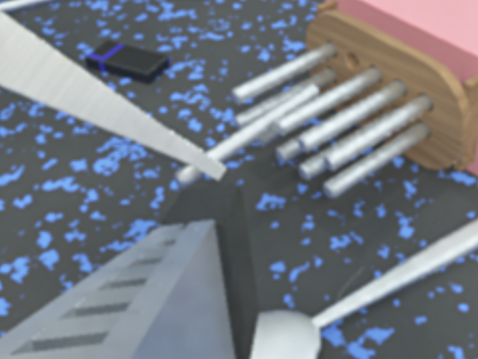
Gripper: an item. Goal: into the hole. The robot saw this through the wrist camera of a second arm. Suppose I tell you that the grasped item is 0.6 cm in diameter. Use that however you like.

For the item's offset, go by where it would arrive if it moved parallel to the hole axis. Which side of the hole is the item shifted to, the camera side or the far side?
The camera side, 3.5 mm.
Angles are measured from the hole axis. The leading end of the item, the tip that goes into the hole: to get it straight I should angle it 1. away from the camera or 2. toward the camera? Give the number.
1
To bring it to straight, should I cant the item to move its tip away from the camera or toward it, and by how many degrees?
Tip away from the camera, 3°
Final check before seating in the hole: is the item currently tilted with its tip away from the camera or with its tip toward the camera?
It is tilted with its tip 3° toward the camera.
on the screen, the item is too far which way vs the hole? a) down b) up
a
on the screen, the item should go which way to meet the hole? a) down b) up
b
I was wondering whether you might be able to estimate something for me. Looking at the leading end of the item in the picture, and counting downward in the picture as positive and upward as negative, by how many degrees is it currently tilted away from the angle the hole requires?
-5°
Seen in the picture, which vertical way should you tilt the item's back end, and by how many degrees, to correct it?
Up, 5°
